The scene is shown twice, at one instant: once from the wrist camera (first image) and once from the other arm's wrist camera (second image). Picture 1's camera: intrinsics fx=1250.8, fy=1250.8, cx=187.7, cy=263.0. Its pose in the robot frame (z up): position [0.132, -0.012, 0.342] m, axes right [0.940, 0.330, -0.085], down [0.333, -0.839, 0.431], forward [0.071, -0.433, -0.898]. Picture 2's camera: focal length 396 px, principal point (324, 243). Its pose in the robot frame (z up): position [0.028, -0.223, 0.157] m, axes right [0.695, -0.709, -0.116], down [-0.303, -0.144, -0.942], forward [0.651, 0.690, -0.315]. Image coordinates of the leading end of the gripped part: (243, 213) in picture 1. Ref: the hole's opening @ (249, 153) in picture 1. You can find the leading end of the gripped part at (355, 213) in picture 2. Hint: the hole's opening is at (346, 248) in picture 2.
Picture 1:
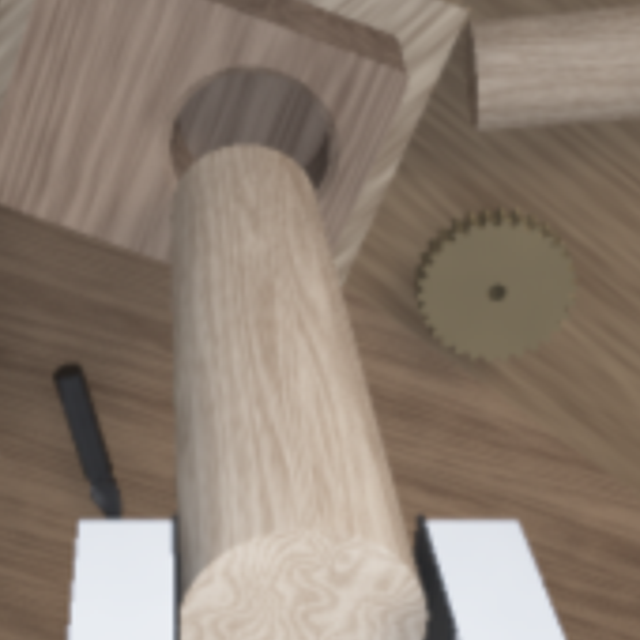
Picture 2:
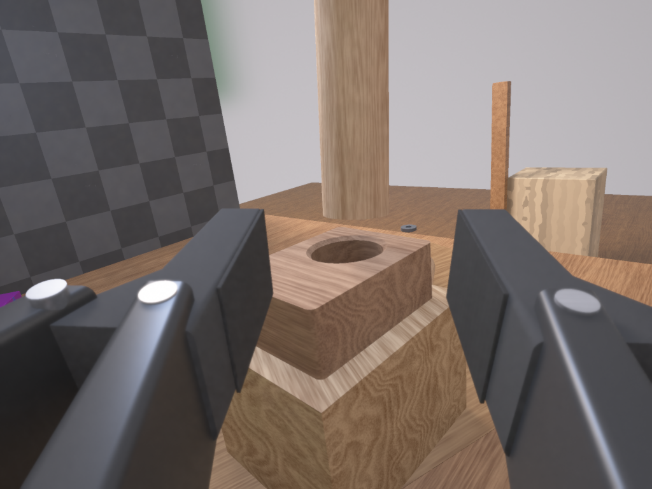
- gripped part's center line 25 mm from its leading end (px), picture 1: (252, 271)
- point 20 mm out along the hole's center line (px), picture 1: (245, 189)
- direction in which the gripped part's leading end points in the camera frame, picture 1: [-0.02, -0.46, 0.89]
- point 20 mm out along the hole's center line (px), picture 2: (342, 206)
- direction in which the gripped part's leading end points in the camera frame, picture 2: [0.04, 0.97, 0.24]
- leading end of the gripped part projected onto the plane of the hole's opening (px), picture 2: (359, 248)
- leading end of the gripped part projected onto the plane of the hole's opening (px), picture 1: (247, 181)
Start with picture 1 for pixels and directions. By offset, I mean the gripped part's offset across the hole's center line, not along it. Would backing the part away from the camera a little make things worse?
Yes
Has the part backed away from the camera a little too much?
Yes
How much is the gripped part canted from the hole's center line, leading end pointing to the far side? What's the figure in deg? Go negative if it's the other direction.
-1.3
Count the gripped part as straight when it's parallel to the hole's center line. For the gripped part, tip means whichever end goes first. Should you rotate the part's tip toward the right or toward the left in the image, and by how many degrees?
Toward the right, 6.2°
